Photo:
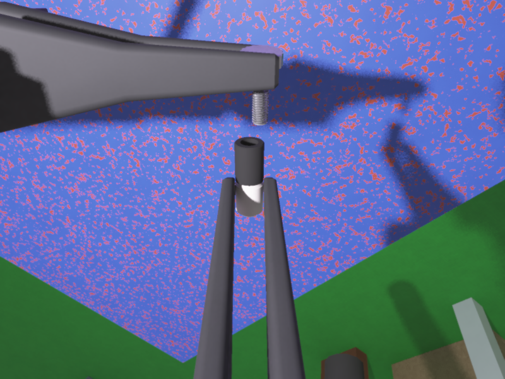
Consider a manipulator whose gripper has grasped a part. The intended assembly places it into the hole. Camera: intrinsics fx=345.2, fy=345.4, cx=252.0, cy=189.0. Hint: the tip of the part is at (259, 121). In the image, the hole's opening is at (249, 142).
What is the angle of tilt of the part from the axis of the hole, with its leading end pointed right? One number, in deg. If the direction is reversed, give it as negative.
0
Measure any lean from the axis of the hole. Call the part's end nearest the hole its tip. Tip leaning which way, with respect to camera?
Away from the camera.
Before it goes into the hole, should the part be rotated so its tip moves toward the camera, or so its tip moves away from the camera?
It should be rotated so its tip moves toward the camera.
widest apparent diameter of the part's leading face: 15 px
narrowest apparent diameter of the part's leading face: 8 px
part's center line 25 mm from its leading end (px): (261, 54)
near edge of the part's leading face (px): (259, 125)
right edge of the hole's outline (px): (258, 142)
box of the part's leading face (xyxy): [252, 118, 267, 125]
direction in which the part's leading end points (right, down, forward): [-0.01, 0.76, 0.65]
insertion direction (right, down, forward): [0.00, 0.86, 0.51]
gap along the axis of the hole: 7.5 mm
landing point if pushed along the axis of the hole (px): (259, 140)
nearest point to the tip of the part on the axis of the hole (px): (249, 123)
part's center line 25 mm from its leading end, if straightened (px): (261, 51)
